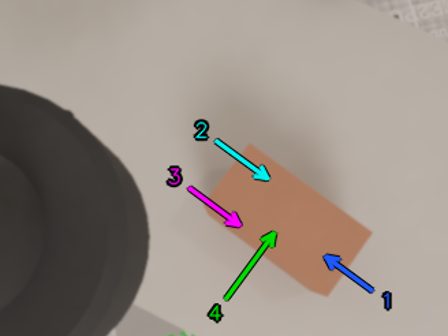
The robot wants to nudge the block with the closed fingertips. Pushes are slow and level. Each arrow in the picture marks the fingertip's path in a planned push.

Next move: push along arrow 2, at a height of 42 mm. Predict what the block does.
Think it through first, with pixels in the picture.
The push goes from [216, 141] to [267, 178].
In the picture, it goes mostly right.
The center of mass is at [282, 223].
The push's line passes above the center of mass.
Pushing right, above the center of mass, turns it clockwise.
Answer: It slides, and turns clockwise by about 5° (seen from above).
